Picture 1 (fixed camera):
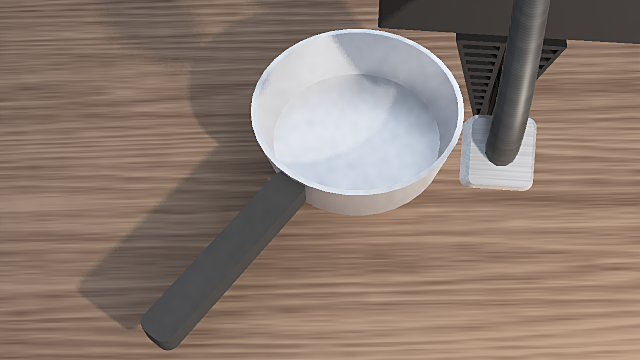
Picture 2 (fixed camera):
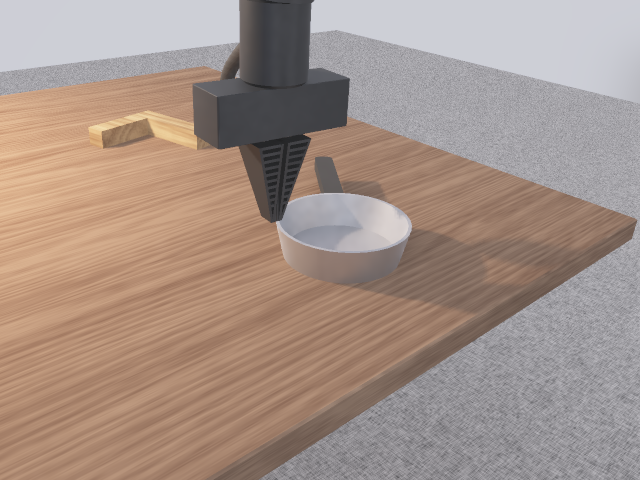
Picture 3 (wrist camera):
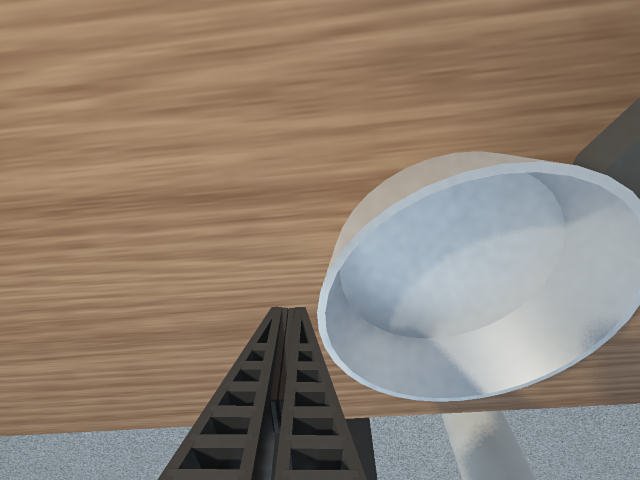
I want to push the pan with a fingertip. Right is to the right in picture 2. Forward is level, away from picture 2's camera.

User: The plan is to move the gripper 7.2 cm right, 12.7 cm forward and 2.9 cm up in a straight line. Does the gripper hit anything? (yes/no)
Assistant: no
